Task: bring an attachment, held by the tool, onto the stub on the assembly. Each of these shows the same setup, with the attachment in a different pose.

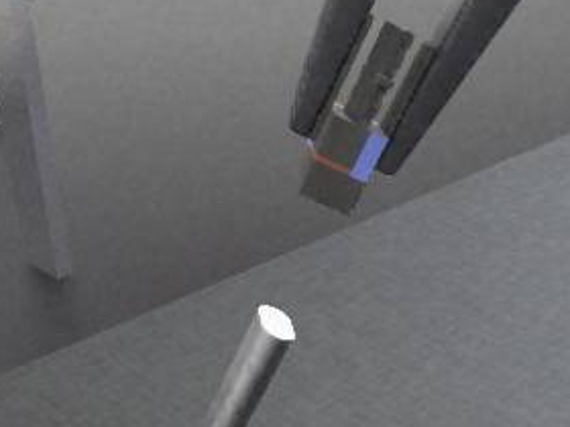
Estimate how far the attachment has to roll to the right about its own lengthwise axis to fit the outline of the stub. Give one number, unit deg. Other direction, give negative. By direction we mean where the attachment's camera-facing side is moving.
+6.9
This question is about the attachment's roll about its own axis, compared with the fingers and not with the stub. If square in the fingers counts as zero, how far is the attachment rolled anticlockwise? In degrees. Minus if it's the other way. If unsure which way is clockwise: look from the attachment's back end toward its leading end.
0.0
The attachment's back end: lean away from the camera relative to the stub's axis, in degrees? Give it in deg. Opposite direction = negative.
+3.1
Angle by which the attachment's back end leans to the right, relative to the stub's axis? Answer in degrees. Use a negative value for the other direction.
-1.0
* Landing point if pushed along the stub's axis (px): (269, 296)

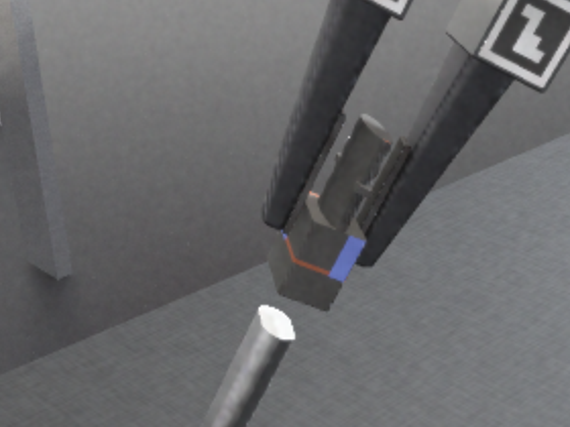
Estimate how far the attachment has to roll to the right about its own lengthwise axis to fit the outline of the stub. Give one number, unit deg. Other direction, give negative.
0.0
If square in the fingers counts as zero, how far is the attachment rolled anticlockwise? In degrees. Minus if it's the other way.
+7.8
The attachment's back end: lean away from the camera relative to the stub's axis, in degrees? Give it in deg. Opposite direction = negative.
-0.1
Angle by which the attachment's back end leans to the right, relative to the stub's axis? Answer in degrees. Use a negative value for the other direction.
-0.1
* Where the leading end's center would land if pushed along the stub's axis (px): (276, 322)

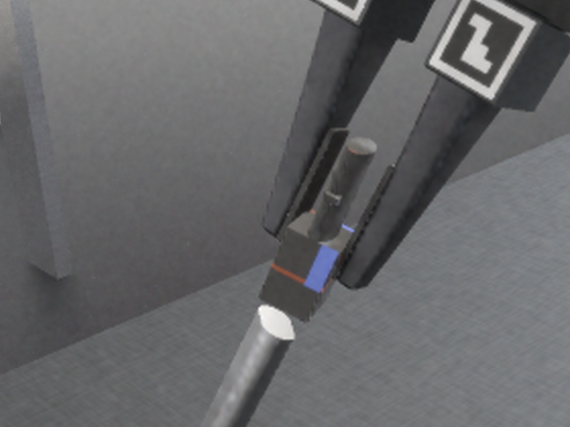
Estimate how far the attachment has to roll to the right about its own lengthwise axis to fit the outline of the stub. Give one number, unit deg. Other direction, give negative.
+26.4
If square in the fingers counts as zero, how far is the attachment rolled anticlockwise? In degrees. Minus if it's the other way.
+15.3
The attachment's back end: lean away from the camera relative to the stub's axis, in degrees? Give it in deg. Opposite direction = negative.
-0.9
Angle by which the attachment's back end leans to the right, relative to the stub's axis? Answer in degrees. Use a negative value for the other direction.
-3.0
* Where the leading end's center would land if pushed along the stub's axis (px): (283, 317)

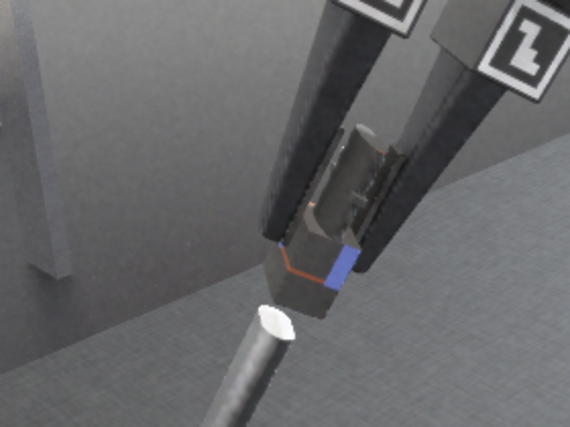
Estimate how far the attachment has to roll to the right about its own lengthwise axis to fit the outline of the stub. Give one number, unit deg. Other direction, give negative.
0.0
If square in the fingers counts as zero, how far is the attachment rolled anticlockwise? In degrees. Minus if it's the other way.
0.0
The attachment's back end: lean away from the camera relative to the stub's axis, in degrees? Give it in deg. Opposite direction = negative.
0.0
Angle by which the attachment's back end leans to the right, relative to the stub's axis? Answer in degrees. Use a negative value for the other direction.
0.0
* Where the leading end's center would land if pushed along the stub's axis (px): (276, 322)

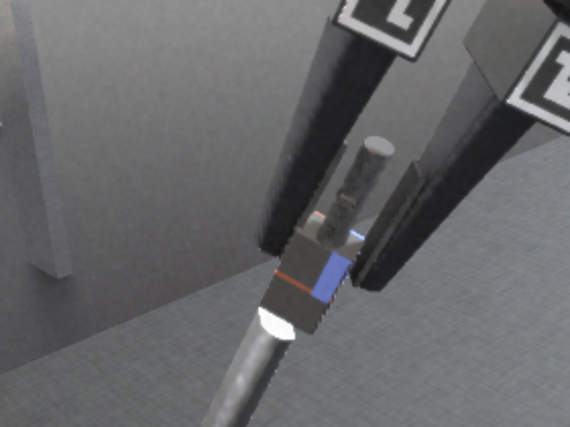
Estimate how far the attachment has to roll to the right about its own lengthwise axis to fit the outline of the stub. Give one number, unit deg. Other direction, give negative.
+24.2
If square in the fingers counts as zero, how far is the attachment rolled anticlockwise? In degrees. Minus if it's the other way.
-24.2
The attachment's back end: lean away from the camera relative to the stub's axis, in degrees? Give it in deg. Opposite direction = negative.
0.0
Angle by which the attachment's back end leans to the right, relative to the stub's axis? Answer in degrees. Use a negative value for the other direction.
-0.1
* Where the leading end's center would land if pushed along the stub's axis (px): (276, 344)

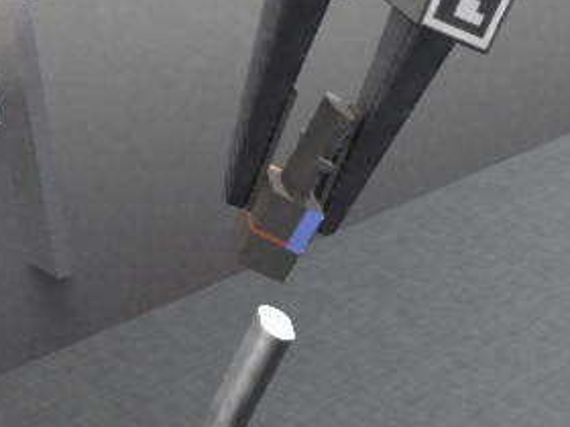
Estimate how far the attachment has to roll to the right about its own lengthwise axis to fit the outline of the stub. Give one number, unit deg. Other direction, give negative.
0.0
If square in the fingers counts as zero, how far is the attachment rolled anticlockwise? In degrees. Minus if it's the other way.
0.0
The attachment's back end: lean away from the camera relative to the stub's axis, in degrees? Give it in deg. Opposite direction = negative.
+1.4
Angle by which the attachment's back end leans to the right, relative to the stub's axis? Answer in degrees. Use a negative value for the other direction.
+4.3
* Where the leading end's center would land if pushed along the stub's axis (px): (236, 292)

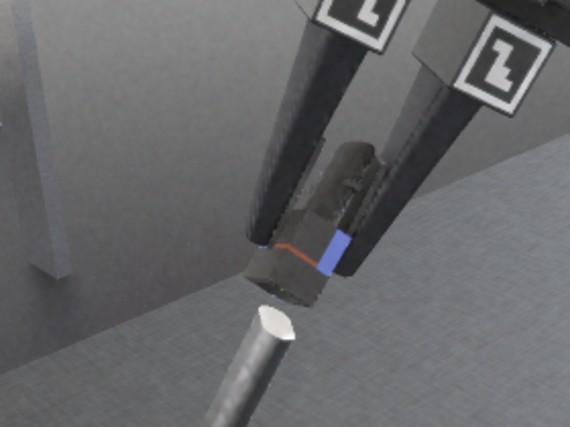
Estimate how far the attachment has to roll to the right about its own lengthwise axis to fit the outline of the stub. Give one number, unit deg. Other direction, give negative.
0.0
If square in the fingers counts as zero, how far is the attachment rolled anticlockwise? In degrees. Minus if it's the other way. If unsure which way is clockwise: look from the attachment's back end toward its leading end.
+2.7
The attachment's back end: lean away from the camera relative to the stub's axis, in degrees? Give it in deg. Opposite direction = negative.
+28.7
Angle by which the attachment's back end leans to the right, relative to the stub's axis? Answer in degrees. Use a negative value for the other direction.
+2.4
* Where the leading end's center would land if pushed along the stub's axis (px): (266, 311)
